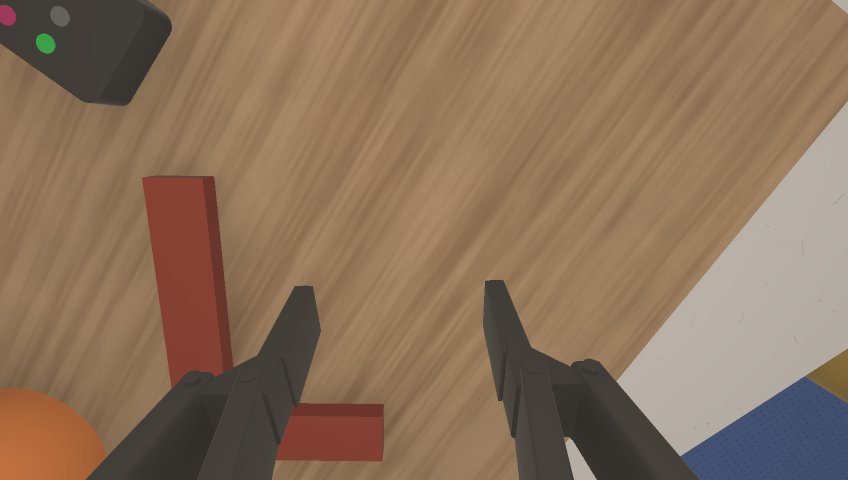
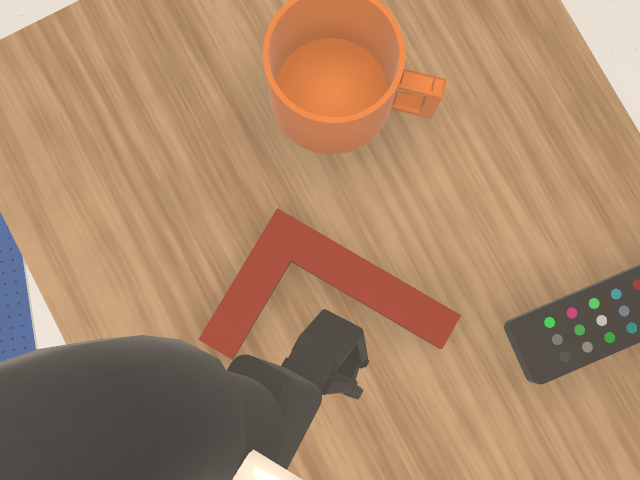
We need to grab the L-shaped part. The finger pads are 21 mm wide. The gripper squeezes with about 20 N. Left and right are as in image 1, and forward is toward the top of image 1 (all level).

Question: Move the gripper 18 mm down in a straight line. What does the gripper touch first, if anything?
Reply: Nothing
